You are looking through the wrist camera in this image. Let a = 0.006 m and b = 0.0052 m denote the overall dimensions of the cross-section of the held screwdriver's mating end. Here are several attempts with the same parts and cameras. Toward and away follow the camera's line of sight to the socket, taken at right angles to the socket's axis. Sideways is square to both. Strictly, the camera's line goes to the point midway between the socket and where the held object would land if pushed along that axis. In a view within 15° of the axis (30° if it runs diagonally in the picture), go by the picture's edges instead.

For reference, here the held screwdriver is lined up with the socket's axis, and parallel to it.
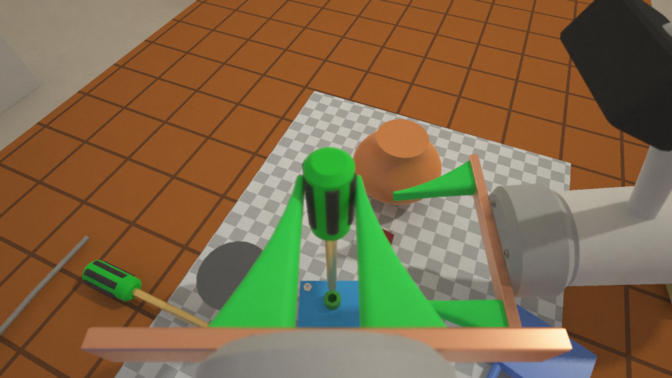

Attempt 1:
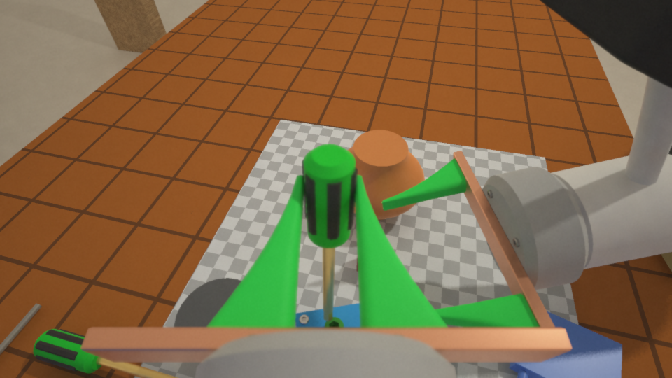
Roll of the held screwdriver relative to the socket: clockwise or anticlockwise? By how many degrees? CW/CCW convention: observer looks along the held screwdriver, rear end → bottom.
5° clockwise
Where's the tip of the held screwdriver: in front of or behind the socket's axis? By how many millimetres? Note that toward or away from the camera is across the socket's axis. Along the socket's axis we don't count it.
4 mm behind
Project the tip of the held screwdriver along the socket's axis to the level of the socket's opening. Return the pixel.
[328, 320]
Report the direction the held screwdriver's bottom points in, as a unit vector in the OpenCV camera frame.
[-0.02, 0.71, 0.70]

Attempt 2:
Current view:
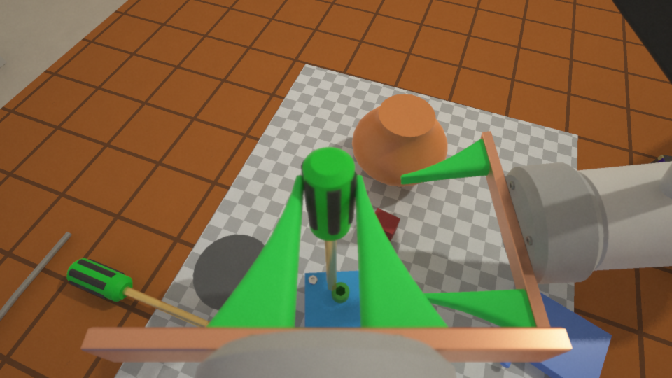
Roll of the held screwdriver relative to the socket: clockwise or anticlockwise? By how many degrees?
2° anticlockwise
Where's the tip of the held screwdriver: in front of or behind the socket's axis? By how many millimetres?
1 mm behind
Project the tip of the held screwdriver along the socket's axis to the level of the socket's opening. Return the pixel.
[331, 288]
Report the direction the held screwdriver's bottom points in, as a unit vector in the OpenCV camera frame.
[0.00, 0.58, 0.82]

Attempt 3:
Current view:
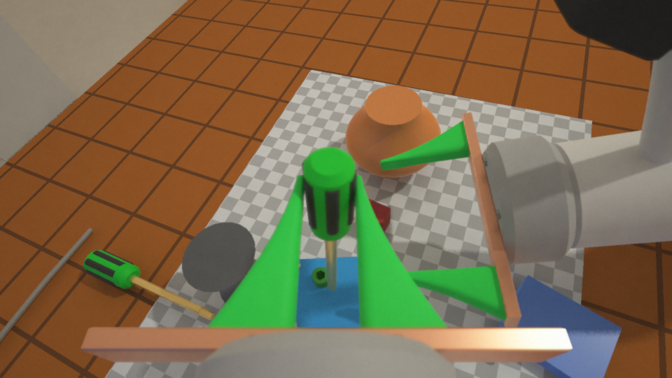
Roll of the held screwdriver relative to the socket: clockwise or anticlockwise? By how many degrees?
0°
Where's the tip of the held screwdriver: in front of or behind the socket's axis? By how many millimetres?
10 mm in front
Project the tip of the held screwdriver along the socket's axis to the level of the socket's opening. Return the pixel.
[332, 287]
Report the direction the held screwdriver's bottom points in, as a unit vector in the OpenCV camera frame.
[0.00, 0.58, 0.82]

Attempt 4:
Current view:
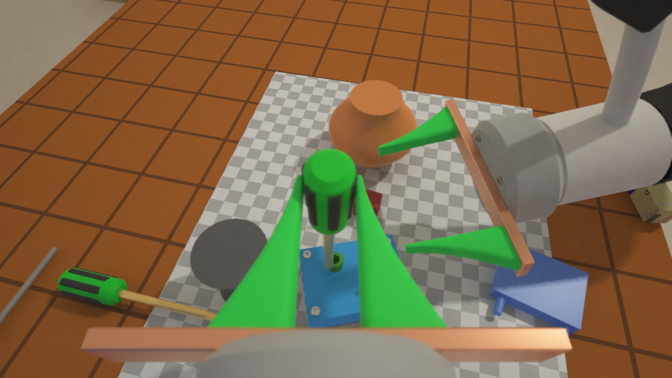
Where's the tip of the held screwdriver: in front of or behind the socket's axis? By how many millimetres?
5 mm in front
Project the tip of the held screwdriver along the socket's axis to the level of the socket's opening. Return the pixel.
[328, 267]
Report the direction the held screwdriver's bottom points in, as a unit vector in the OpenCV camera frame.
[-0.02, 0.47, 0.88]

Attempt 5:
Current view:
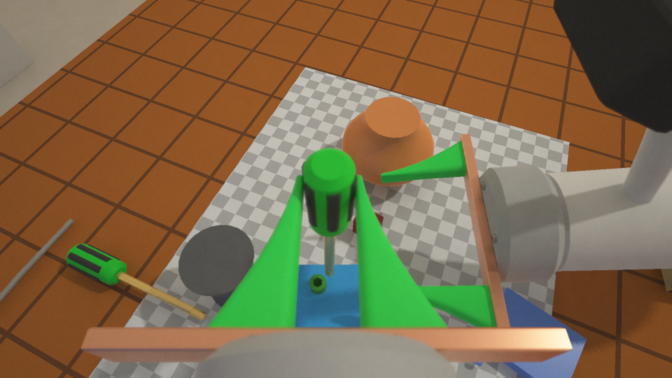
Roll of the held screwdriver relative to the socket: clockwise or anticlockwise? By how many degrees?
3° anticlockwise
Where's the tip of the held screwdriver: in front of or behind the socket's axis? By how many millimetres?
2 mm behind
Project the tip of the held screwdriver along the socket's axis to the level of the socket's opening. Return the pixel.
[329, 277]
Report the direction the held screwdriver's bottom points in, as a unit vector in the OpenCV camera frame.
[-0.02, 0.50, 0.86]

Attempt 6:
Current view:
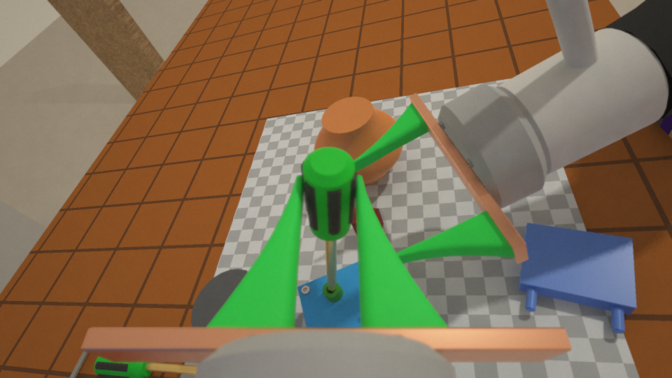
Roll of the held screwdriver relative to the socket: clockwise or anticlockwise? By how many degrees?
12° clockwise
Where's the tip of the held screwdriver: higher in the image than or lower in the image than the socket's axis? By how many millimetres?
0 mm
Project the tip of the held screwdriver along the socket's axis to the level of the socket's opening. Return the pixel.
[332, 287]
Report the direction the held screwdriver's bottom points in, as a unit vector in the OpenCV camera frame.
[0.00, 0.58, 0.82]

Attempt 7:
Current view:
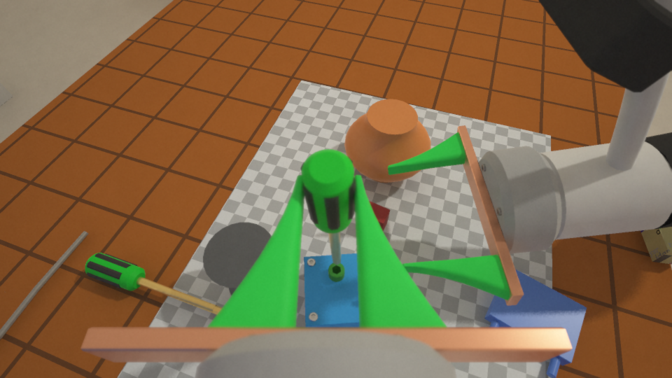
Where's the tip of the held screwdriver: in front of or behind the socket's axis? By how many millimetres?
2 mm in front
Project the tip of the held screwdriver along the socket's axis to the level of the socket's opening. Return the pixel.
[336, 272]
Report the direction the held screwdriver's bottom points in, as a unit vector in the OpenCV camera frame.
[0.03, 0.44, 0.90]
